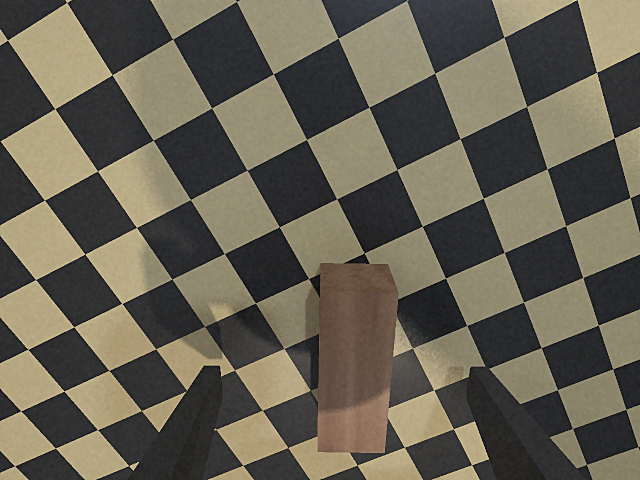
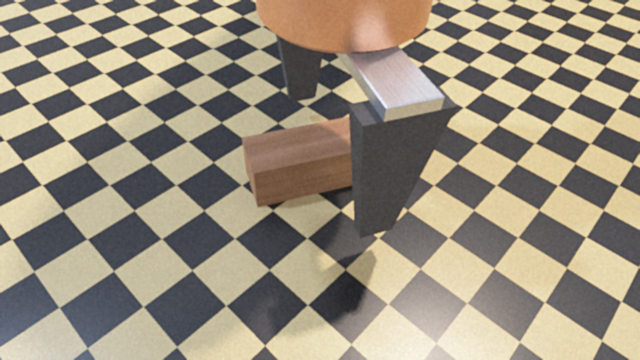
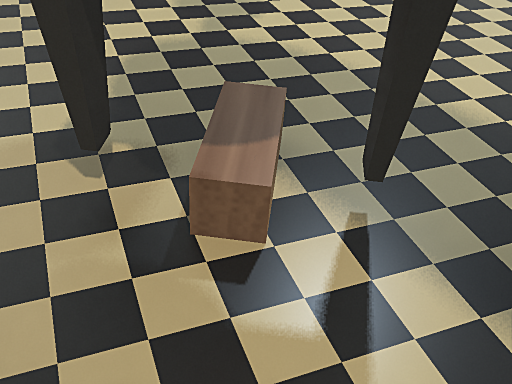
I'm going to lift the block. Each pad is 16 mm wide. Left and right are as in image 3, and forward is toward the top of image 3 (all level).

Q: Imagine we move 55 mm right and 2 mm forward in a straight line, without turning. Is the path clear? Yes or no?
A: No
